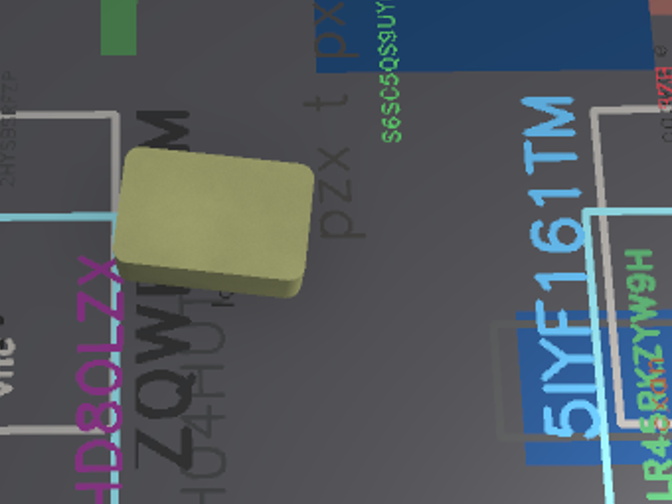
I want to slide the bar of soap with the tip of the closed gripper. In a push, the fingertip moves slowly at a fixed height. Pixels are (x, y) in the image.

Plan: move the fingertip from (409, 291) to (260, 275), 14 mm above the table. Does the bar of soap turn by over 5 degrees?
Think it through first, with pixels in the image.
In the image, it goes mostly left.
The center of mass is at (214, 223).
The push's line passes below the center of mass.
Pushing left, below the center of mass, turns it clockwise.
Answer: Yes
